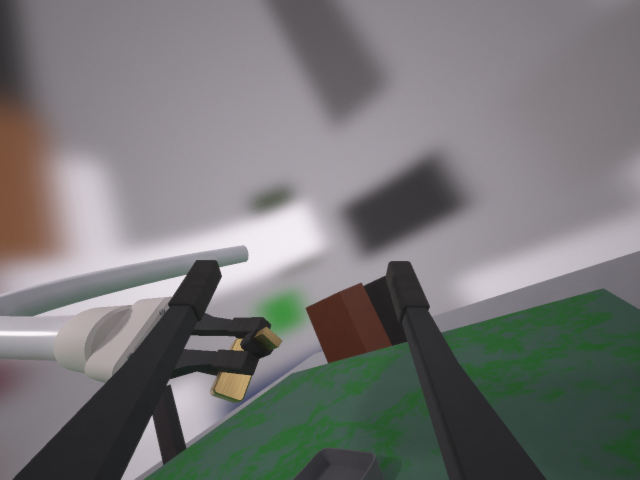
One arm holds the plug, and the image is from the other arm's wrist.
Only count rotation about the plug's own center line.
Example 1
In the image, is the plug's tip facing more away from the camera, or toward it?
toward
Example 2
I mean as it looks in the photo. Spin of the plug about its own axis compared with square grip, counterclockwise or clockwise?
clockwise
